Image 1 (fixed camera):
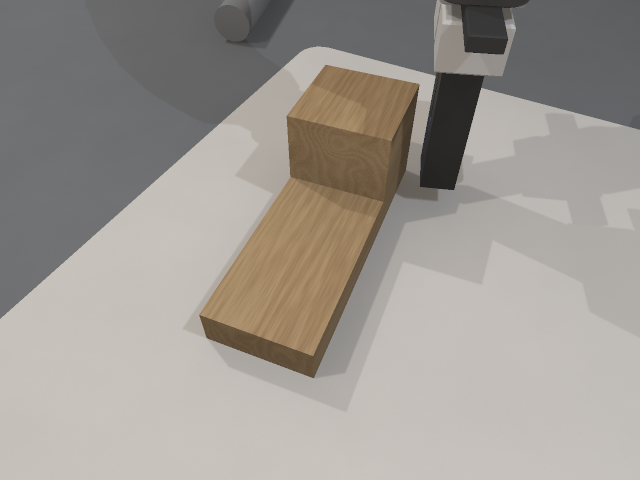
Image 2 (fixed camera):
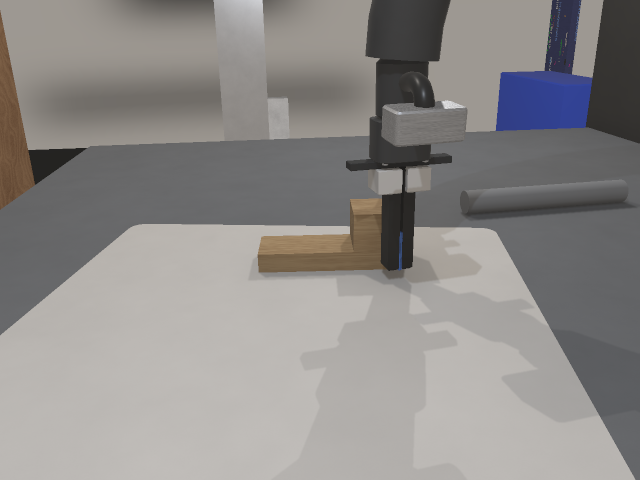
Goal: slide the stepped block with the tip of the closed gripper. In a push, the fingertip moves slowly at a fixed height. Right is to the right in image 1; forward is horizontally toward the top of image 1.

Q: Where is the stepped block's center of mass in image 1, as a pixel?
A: [334, 188]
